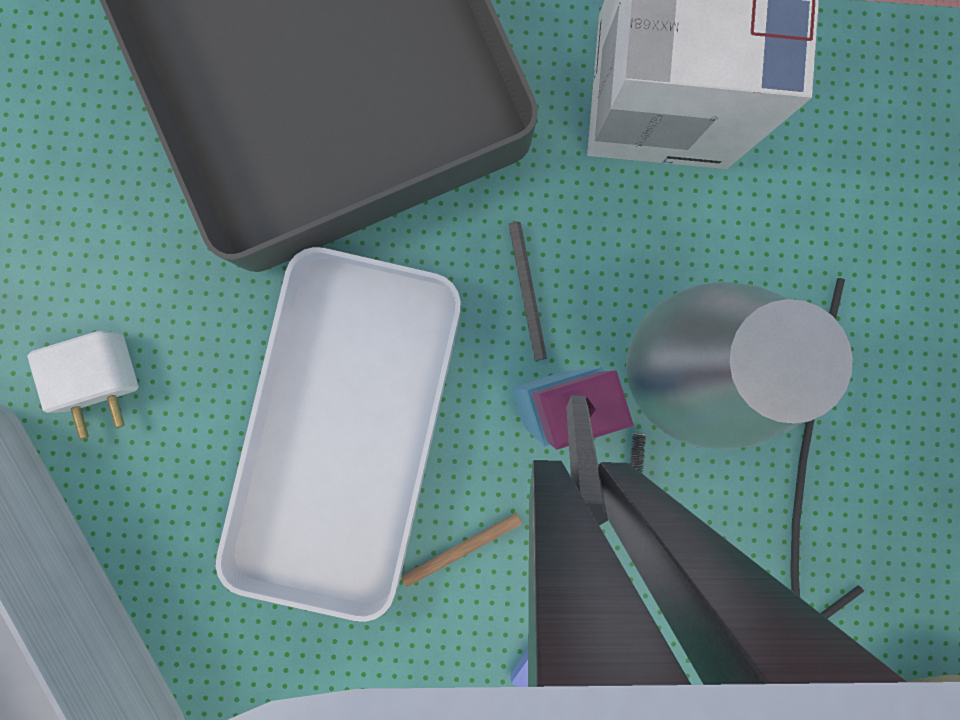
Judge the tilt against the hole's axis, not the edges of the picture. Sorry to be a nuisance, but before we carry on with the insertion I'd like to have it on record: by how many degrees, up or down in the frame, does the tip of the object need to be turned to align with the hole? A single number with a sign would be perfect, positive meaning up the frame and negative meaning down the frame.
-15°
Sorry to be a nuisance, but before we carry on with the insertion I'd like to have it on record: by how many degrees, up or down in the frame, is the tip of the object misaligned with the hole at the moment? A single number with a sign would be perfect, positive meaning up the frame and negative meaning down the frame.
+15°
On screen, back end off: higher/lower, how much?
Lower, 15°
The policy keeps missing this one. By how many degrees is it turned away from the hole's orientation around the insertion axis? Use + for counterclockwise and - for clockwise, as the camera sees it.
-19°
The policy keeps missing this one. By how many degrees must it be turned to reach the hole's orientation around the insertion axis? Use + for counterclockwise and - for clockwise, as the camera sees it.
19°
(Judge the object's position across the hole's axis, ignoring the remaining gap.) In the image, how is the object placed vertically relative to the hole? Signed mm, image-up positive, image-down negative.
+2 mm
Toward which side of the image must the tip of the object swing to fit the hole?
Left
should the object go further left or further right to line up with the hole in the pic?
further right
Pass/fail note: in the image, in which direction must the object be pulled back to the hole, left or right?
Right
